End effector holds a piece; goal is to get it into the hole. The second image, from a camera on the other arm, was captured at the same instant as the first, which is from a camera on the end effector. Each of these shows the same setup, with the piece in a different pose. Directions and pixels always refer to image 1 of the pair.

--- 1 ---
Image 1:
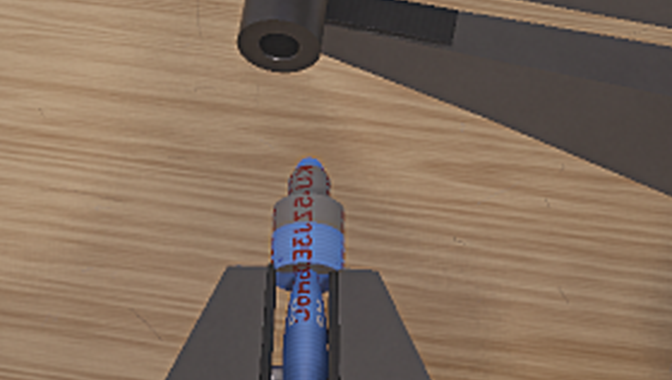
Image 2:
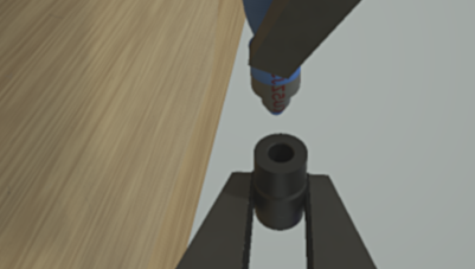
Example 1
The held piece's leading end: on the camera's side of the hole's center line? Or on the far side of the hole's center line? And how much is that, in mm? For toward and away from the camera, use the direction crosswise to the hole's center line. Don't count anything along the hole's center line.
0.6 mm to the far side
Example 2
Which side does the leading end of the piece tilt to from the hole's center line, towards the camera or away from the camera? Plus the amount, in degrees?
1° towards
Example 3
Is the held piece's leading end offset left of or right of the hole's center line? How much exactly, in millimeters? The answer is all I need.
7.1 mm right
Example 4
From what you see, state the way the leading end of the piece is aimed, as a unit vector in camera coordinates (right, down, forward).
[0.05, -0.78, 0.63]
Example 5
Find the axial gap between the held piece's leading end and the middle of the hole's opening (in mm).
20.2

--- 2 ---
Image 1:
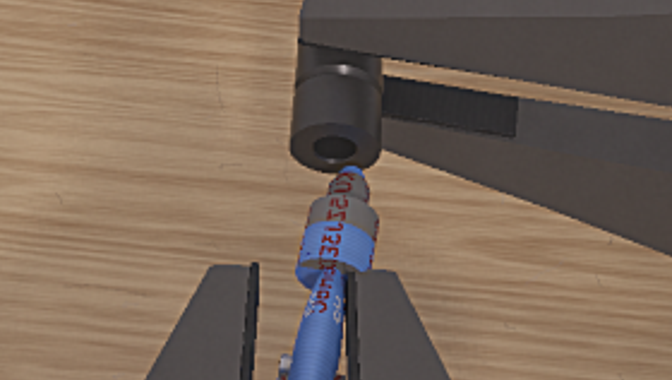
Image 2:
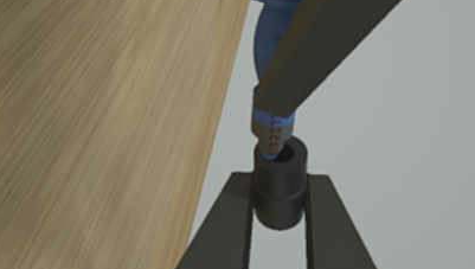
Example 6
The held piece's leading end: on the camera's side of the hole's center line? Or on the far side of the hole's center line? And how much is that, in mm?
2.7 mm to the far side
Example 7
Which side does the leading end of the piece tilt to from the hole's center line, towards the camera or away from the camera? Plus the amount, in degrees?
4° away
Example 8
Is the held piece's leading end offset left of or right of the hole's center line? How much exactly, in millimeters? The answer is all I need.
2.8 mm right
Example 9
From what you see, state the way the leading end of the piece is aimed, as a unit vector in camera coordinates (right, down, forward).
[0.22, -0.69, 0.69]
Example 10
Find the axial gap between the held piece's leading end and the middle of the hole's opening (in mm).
2.0

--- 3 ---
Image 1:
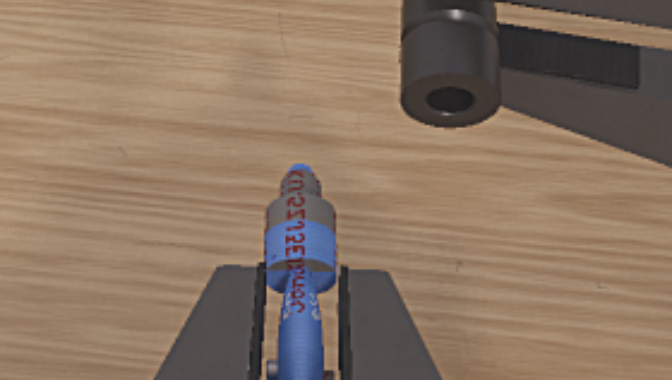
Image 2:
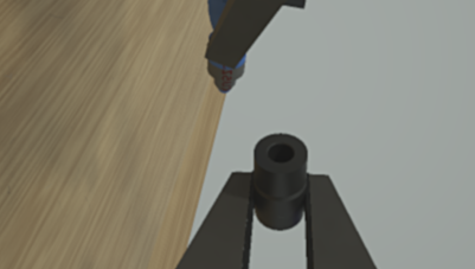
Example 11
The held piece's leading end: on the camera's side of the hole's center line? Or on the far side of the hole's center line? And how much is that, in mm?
15.7 mm to the far side
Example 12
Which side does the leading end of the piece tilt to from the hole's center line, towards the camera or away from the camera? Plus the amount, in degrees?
7° away
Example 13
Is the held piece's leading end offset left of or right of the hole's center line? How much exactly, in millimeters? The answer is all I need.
20.9 mm left
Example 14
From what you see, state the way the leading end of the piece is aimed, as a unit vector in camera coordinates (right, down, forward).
[0.02, -0.71, 0.71]
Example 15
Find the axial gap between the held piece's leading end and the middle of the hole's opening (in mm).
2.8

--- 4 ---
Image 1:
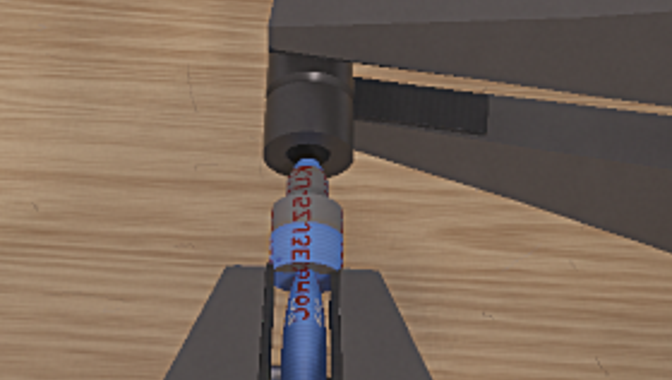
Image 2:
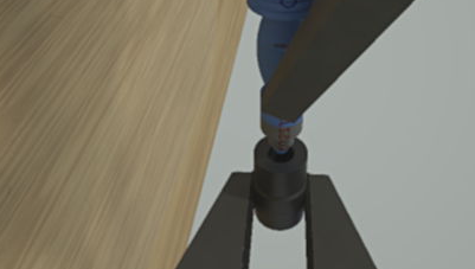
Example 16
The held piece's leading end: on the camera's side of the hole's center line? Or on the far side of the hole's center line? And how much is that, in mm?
0.0 mm
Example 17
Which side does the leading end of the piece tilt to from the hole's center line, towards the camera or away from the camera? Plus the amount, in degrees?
0°
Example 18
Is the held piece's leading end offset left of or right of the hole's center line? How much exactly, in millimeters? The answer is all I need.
0.0 mm
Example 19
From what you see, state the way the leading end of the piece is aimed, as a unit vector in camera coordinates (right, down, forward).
[0.04, -0.77, 0.64]
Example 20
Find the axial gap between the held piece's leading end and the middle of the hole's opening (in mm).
1.3

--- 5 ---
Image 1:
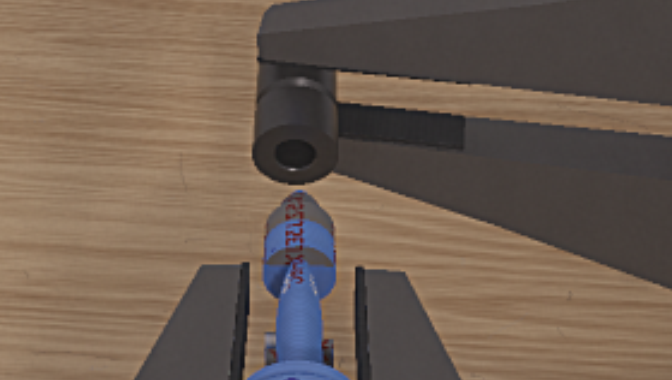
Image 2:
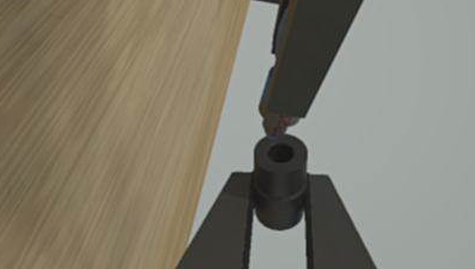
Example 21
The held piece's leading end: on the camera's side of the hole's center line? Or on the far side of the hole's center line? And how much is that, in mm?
2.3 mm to the far side
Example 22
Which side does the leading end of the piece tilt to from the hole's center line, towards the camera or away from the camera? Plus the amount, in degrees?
13° away
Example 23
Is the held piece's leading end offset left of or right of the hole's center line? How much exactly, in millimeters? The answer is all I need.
0.9 mm right
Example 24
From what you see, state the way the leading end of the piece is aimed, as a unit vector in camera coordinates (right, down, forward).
[0.03, -0.42, 0.91]
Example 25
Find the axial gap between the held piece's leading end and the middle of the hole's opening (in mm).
6.9
